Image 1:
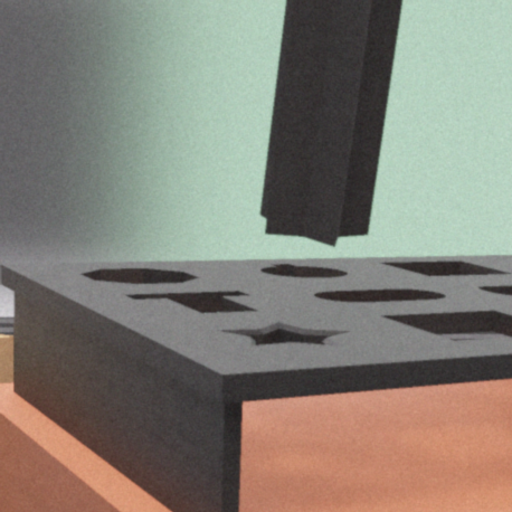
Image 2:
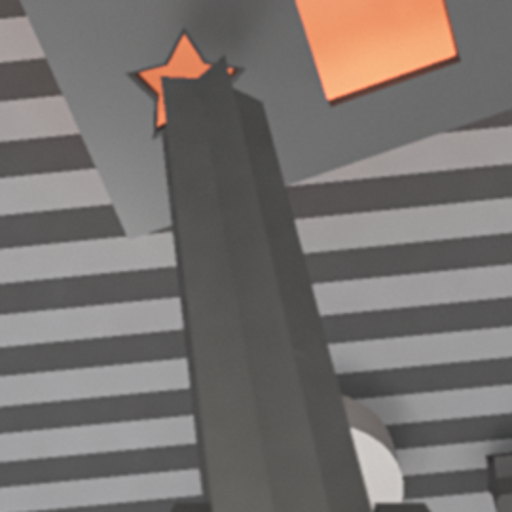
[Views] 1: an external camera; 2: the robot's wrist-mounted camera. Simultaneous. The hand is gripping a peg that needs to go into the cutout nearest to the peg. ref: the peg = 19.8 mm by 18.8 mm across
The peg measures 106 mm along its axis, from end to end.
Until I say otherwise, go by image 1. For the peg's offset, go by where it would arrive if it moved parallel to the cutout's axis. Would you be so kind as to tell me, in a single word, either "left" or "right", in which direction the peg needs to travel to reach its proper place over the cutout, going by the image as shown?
left
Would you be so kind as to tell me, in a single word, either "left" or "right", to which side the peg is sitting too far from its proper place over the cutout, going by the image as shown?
right
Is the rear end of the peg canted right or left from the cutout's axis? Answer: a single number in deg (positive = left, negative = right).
-5
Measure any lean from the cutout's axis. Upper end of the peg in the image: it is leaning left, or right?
right
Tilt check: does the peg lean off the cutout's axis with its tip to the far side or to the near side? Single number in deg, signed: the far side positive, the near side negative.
9
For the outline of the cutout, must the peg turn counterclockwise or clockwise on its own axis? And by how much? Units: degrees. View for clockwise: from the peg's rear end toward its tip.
20 degrees counterclockwise
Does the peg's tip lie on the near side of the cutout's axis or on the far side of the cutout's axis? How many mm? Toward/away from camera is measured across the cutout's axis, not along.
3.8 mm to the far side
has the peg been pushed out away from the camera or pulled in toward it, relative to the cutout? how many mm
pushed out away from the camera, 3.8 mm
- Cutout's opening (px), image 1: [287, 334]
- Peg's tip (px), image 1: [310, 229]
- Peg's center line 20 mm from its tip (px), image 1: [325, 118]
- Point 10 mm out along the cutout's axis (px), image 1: [289, 278]
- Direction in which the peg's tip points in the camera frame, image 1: [-0.18, 0.94, 0.29]
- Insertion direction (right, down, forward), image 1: [-0.06, 0.99, 0.14]
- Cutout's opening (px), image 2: [186, 90]
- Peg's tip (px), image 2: [206, 104]
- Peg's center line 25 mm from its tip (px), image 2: [220, 179]
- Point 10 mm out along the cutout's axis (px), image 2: [187, 106]
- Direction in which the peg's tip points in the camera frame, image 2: [-0.10, -0.64, 0.77]
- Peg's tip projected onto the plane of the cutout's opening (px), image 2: [204, 73]
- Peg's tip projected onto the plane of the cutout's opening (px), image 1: [306, 331]
